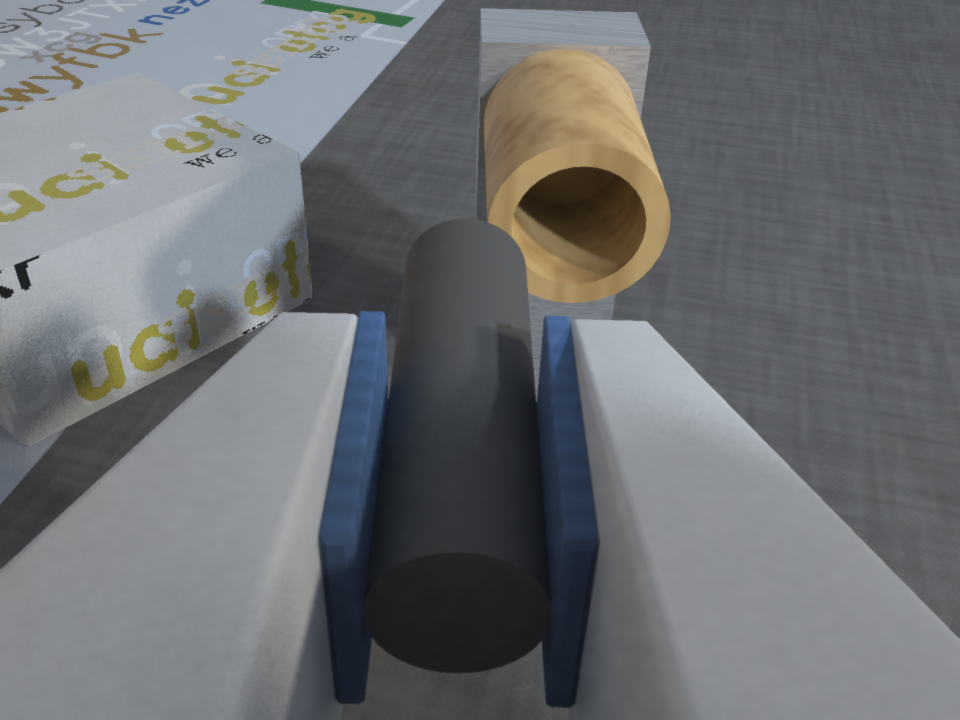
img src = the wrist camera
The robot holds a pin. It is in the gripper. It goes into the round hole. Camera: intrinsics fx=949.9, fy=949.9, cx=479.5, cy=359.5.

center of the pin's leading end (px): (465, 272)
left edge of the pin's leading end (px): (405, 278)
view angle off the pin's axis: 32°
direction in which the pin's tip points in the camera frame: [0.00, -0.60, 0.80]
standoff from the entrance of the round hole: 11.1 mm
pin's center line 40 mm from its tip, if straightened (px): (465, 576)
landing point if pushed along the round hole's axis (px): (465, 219)

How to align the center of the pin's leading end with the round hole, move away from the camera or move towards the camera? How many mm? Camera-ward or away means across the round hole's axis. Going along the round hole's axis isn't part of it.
away, 2.6 mm

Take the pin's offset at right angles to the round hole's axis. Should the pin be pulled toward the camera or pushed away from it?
pushed

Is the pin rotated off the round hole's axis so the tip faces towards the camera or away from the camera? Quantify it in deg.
away, 1°

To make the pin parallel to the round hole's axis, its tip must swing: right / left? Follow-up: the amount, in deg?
left, 1°

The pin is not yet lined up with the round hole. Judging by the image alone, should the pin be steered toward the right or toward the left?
Toward the right
